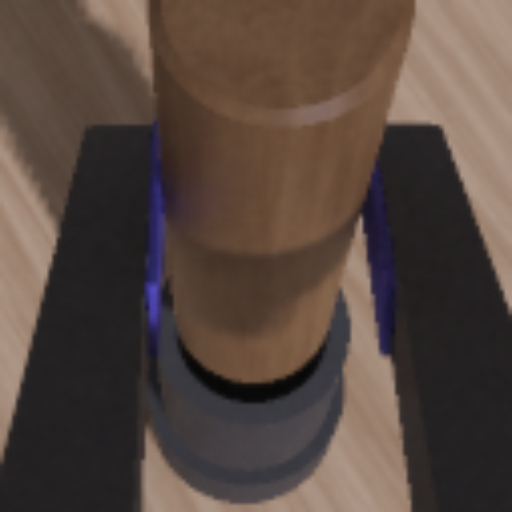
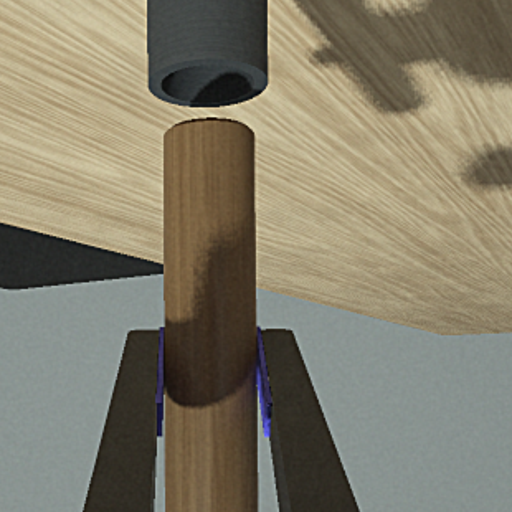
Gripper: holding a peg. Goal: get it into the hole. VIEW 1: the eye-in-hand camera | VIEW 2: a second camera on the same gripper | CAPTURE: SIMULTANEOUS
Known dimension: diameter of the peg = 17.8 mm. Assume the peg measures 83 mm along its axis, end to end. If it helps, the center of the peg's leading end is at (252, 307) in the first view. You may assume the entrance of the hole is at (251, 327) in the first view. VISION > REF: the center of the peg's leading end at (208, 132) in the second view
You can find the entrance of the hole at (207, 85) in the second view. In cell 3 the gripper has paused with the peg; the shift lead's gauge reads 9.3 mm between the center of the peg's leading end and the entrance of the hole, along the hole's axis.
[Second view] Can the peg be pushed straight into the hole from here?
Yes. It's lined up and straight, so slide it straight in.
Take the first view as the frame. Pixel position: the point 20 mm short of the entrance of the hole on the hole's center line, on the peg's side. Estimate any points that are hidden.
(256, 283)
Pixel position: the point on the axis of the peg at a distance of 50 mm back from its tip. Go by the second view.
(210, 389)
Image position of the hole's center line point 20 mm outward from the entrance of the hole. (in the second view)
(208, 186)
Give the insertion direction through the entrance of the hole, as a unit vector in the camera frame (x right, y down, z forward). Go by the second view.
[0.00, -1.00, 0.04]
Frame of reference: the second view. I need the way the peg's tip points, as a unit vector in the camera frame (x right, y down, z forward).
[0.00, -1.00, 0.04]
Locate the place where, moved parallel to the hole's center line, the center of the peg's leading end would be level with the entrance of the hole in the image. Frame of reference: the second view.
(208, 85)
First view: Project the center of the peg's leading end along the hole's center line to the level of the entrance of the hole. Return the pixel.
(250, 326)
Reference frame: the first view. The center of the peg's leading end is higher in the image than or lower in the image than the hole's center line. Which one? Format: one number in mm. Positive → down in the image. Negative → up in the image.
0
